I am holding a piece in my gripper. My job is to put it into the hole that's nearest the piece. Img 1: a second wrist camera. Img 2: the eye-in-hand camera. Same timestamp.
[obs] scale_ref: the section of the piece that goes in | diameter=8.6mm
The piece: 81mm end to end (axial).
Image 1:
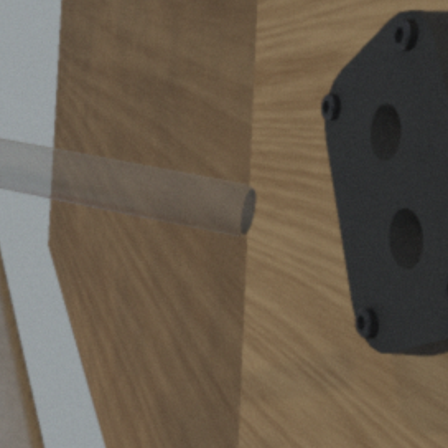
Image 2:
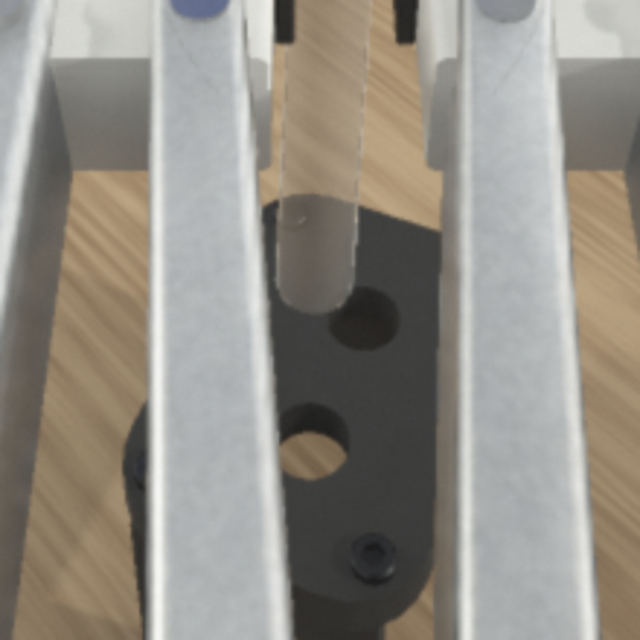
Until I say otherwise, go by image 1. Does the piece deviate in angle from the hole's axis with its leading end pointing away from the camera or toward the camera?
toward

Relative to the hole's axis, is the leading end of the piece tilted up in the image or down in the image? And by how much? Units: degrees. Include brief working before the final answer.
Leading end at (248,211)
30 mm back along its center line: (61,175)
If it were straight, that would be at (59,202)
The difference has a component of 28.2 px up in the image
At about 5.88 px/mm, that's 28.2 / 5.88 = 4.8 mm
Its rear end leans asin(4.8 / 30) = 9° that way, so its leading end points down in the image
=> down, 9 degrees

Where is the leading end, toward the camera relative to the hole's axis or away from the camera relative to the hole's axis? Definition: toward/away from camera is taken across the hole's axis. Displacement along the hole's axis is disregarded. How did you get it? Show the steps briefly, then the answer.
Image 1: leading end at (248,211), hole at (405,238)
Image 2: leading end at (313,288), hole at (309,440)
Let g be the gap along the axis, d the offset away from image 1's camera, and s the offset downward in image 1
s ≈ -3.1 mm
In image 1 it looks 20.9 mm out along the axis: 0.89 g + 0.45 d + 0.01 s = 20.9
In image 2 it looks 0.4 mm across the axis (right is positive): -0.77 d - 0.64 s = 0.4
Solving: g = 22.5 mm, d = 2.1 mm
=> away
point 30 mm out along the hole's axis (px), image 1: (203,228)
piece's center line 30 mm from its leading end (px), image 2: (326,60)
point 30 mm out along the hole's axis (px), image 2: (310,271)
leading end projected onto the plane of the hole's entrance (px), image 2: (313,410)
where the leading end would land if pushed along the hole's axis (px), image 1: (397,218)

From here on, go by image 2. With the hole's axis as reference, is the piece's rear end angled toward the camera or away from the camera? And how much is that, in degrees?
away, 10 degrees

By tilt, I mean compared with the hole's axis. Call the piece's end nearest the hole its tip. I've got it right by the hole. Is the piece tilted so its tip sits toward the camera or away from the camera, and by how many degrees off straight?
Tip toward the camera, 10°
